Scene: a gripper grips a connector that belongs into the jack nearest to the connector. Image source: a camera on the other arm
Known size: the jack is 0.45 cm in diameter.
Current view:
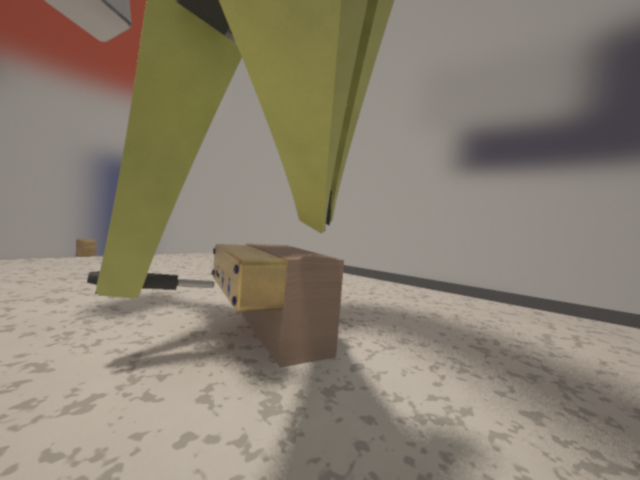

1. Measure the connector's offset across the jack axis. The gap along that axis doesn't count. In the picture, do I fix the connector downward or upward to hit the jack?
Fix it downward in the picture.
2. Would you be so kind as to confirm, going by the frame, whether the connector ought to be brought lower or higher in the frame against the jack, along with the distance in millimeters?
Lower, 2.0 mm
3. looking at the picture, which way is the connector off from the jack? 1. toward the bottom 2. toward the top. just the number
2
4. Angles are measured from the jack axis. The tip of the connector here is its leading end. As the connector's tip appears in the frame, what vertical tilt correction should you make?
Tip tilted up
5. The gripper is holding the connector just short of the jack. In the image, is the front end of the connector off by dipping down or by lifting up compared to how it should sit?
down
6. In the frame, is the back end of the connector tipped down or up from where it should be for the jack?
up
